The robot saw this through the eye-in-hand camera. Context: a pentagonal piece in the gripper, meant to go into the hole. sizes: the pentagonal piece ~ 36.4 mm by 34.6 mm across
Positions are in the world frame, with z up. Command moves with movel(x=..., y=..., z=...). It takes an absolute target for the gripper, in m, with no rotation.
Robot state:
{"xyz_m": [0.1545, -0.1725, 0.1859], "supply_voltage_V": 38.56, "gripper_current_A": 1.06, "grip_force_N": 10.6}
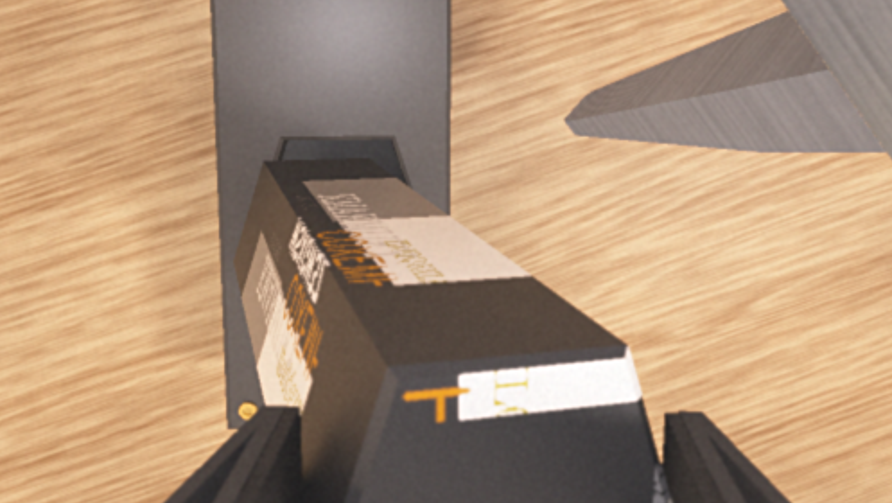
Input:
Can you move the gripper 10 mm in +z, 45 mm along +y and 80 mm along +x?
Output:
movel(x=0.2345, y=-0.1275, z=0.1959)
